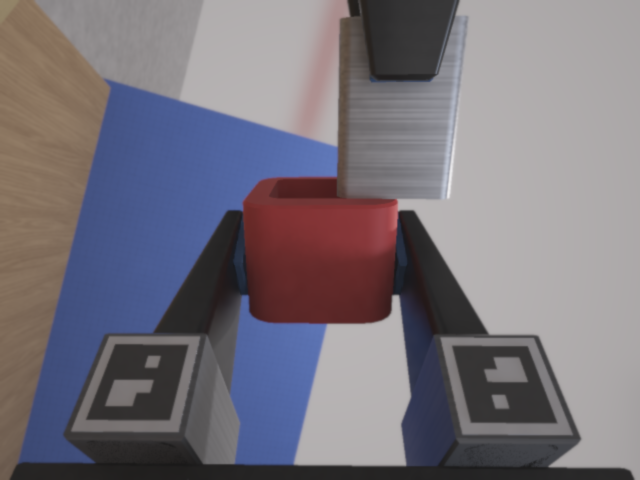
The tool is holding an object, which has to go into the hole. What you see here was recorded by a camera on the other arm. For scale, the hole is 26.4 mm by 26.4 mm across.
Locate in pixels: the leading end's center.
(387, 185)
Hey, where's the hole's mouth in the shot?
(323, 187)
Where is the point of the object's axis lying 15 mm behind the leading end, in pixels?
(391, 125)
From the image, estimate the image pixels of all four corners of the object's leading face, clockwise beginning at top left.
(337, 175), (428, 176), (451, 199), (336, 198)
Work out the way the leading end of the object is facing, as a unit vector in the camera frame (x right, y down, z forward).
[0.00, 0.94, 0.35]
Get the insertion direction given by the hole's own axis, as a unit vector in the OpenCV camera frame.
[0.01, 0.95, 0.31]
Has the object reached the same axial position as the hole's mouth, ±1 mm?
Yes
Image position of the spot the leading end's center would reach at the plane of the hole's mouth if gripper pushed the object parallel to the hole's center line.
(387, 188)
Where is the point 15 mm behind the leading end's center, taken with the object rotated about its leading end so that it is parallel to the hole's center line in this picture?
(390, 125)
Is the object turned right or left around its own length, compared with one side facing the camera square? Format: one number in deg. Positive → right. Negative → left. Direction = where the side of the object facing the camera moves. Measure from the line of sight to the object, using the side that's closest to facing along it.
7
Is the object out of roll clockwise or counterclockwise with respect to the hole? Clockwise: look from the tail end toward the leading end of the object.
Clockwise
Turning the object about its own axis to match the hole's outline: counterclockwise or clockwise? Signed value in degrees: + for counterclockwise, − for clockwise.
3
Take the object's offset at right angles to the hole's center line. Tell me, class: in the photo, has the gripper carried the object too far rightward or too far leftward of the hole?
It has carried it too far rightward.
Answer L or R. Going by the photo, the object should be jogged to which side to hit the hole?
L
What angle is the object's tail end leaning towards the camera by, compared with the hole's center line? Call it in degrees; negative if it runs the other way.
2
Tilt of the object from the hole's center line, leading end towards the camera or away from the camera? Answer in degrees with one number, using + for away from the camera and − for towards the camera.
2
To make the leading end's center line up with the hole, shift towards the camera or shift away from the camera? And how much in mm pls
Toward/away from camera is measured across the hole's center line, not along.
0.4 mm away
